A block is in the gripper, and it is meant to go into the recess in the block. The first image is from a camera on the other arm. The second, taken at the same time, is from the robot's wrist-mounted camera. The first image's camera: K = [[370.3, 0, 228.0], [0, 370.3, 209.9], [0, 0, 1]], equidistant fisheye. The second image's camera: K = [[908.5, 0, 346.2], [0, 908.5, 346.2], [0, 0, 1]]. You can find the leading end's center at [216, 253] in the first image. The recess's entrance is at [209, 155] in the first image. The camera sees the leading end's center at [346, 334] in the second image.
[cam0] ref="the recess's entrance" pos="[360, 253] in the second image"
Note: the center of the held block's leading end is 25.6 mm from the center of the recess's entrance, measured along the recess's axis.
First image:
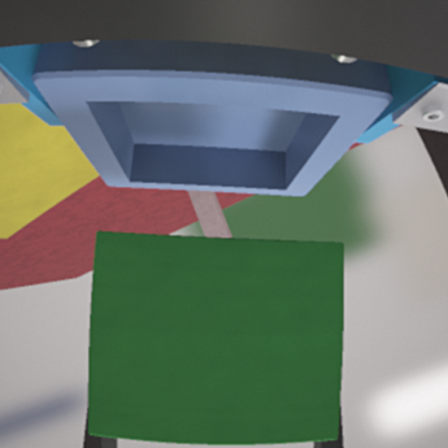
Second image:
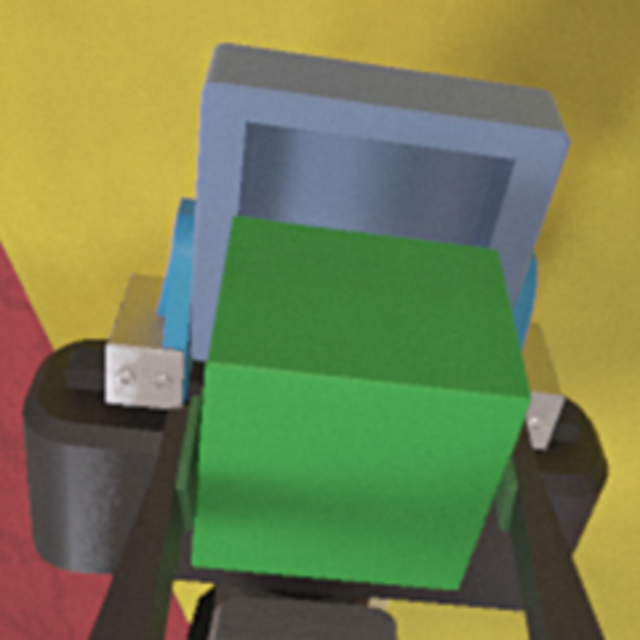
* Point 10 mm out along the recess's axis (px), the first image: [207, 191]

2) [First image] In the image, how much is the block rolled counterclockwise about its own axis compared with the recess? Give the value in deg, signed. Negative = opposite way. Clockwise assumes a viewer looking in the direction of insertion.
0
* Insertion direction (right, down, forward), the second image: [0.00, -0.65, 0.76]

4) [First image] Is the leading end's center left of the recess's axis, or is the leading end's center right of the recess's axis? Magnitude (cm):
Right, 0.3 cm

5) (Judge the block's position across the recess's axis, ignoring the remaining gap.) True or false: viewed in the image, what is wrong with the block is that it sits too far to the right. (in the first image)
True
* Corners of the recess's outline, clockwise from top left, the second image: [245, 121], [516, 159], [454, 360], [227, 333]
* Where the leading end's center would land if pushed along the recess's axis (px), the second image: [346, 256]
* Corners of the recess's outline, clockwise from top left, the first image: [85, 101], [340, 116], [286, 190], [129, 182]

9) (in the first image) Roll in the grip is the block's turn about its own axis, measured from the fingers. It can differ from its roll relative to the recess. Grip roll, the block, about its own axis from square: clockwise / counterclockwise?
Clockwise
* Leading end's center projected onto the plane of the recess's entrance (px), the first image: [220, 154]
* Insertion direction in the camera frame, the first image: [0.03, -0.97, 0.25]

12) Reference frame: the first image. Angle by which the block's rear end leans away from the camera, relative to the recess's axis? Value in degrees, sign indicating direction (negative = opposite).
0
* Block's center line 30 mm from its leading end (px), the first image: [212, 377]

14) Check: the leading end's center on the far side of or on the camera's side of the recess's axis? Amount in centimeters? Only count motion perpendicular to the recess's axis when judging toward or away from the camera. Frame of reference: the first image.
Camera's side, 0.1 cm

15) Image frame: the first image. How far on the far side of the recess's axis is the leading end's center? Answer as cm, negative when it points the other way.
-0.1
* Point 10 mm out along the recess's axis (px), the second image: [361, 281]
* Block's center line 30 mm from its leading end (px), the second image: [347, 451]

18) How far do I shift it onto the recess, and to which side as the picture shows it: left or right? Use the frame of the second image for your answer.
3 mm to the right
